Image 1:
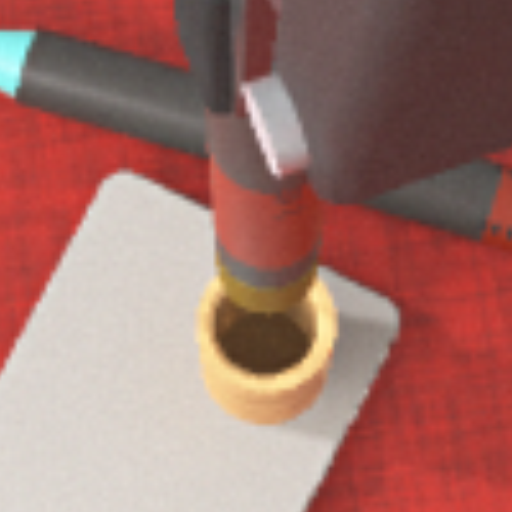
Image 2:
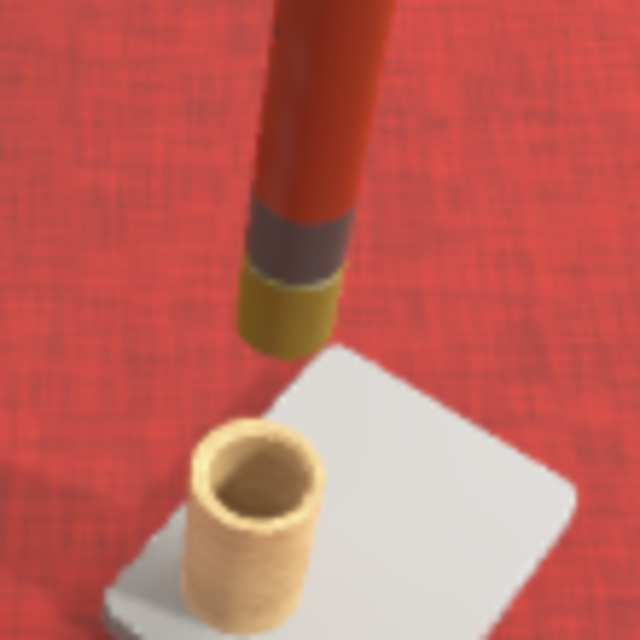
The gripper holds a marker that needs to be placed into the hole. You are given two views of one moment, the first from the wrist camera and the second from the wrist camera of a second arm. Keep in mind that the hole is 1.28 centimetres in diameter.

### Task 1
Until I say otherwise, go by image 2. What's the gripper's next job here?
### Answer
It's lined up and straight, so slide it straight in.
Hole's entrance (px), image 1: (266, 323)
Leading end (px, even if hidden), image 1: (267, 265)
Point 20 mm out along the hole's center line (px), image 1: (266, 289)
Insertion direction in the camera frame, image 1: [0.02, 0.07, 1.00]
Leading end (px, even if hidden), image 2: (282, 325)
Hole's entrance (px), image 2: (258, 474)
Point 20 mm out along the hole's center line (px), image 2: (273, 379)
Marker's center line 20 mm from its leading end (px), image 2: (301, 207)
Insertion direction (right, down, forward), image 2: [-0.08, 0.61, 0.79]
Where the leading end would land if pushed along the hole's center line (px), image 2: (258, 476)
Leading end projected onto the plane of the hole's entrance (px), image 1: (266, 320)
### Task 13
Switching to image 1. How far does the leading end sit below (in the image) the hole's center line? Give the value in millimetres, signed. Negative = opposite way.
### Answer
-0.4
